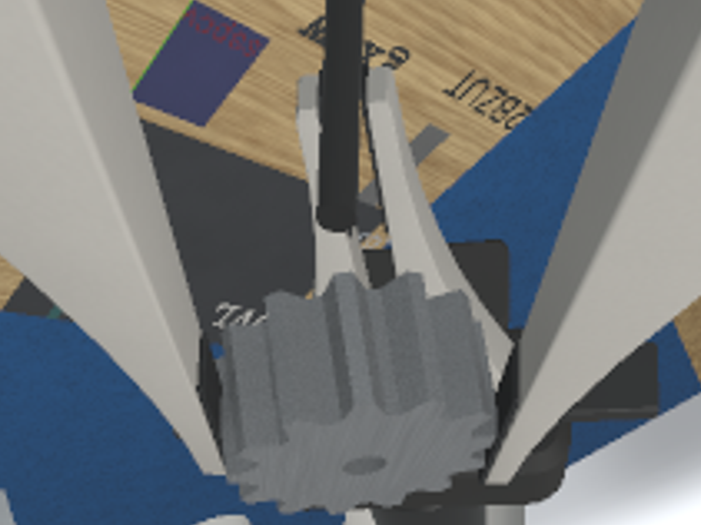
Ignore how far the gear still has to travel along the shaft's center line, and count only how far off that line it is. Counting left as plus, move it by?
2.4 mm

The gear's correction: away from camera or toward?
Toward the camera.

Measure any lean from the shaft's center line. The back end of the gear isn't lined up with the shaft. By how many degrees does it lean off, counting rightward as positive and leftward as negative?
+10°
